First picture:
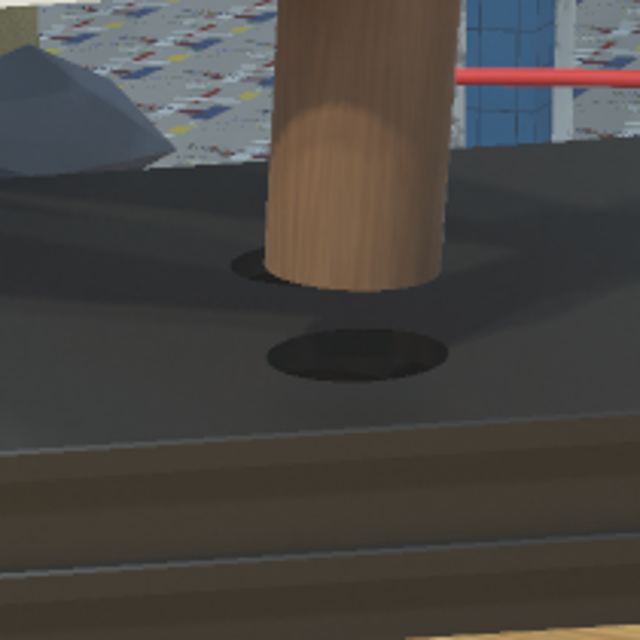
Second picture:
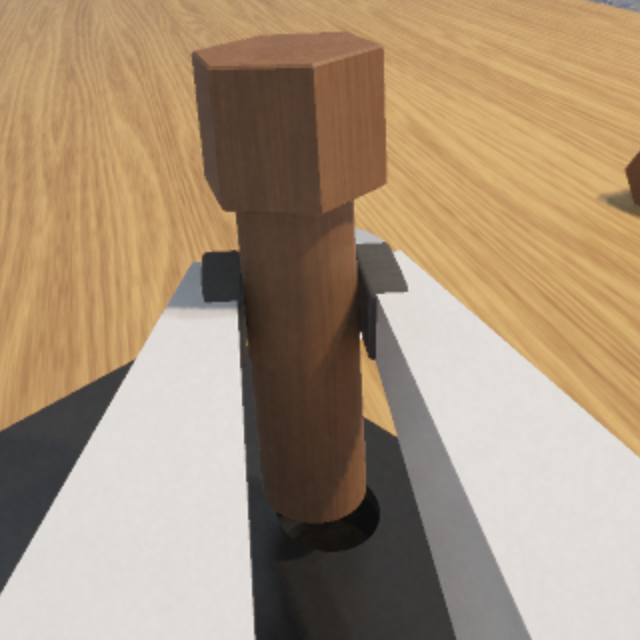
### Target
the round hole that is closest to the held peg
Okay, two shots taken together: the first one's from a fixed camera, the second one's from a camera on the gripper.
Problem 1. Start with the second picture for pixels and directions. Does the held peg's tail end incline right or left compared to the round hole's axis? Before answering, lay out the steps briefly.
Lower end at (313, 482)
50 mm back along its center line: (297, 261)
If it were straight, that would be at (310, 267)
The difference has a component of 13.1 px left
At about 5.54 px/mm, that's 13.1 / 5.54 = 2.4 mm
Its tail end leans asin(2.4 / 50) = 3° that way, so its lower end points right
Final answer: Left
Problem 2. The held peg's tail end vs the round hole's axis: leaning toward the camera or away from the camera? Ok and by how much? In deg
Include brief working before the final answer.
Lower end at (313, 482)
50 mm back along its center line: (297, 261)
If it were straight, that would be at (310, 267)
The difference has a component of 6.6 px away from the camera
At about 2.73 px/mm, that's 6.6 / 2.73 = 2.4 mm
Its tail end leans asin(2.4 / 50) = 3° that way, so its lower end points toward the camera
Final answer: Away, 3 degrees
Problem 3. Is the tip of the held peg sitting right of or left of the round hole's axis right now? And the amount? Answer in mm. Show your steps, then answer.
Lower end at (313, 482), round hole at (327, 507)
Gap along the axis ≈ 9.7 mm
Pushed straight in, it lands at (314, 518)
Its miss has a component of 13.5 px left
Scale that way ≈ 4.8 px/mm
Offset = 13.5 / 4.8 = 2.8 mm
Final answer: Left, 2.8 mm
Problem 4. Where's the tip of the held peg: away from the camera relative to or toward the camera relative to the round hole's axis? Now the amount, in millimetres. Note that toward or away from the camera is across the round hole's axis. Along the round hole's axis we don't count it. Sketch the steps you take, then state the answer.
The second picture: lower end at (313, 482), round hole at (327, 507)
The first picture: lower end at (351, 266), round hole at (357, 354)
Let g be the gap along the axis, d the offset away from the second picture's camera, and s the offset to the right in the second picture
s ≈ -2.8 mm
In the second picture it looks 4.5 mm out along the axis: 0.69 g + 0.72 d + 0.01 s = 4.5
In the first picture it looks 10.5 mm out along the axis: 0.96 g - 0.19 d - 0.23 s = 10.5
Solving: g = 9.7 mm, d = -3.0 mm
Final answer: Toward, 3.0 mm
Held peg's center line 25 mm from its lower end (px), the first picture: (365, 57)
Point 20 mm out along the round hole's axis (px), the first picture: (356, 191)
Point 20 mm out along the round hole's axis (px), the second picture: (327, 432)
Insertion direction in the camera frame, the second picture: [0.05, 0.93, 0.36]
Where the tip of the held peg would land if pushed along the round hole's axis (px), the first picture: (352, 344)
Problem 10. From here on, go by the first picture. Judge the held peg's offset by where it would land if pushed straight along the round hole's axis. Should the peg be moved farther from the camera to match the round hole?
No
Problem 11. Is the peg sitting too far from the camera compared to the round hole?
Yes
